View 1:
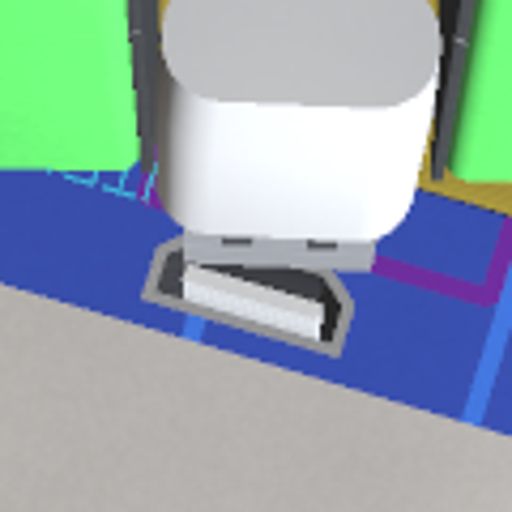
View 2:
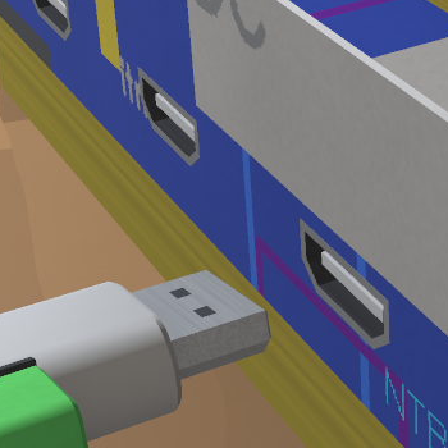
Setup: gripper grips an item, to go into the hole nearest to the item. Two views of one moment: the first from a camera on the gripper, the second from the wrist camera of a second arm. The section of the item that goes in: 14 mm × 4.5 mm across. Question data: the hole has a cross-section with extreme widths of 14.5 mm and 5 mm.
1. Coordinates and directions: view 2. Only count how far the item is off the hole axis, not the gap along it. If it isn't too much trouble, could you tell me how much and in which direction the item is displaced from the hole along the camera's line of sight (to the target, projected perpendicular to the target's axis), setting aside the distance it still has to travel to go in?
1.5 mm away from the camera
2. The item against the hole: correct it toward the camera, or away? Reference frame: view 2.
toward the camera
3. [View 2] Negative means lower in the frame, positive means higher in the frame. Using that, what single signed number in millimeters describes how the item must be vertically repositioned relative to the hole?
-1.2 mm
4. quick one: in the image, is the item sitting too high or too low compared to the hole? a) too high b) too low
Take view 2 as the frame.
a
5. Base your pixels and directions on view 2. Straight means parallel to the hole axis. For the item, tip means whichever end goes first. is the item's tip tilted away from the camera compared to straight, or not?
no
